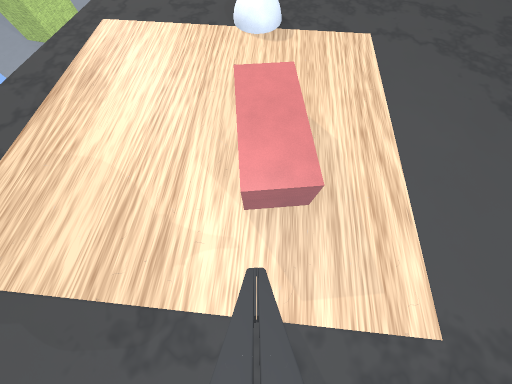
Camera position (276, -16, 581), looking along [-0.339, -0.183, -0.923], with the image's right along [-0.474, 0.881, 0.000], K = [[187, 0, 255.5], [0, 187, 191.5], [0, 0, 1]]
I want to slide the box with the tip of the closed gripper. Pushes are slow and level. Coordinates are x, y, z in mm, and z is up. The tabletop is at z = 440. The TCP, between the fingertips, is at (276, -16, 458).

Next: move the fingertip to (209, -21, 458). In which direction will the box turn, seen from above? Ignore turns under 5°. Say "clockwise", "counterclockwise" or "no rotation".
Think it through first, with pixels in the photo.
The push goes from (256, 270) to (293, 179).
In the photo, it goes mostly up.
The center of mass is at (270, 132).
The push's line passes right of the center of mass.
Pushing up, right of the center of mass, turns it counterclockwise.
Answer: counterclockwise
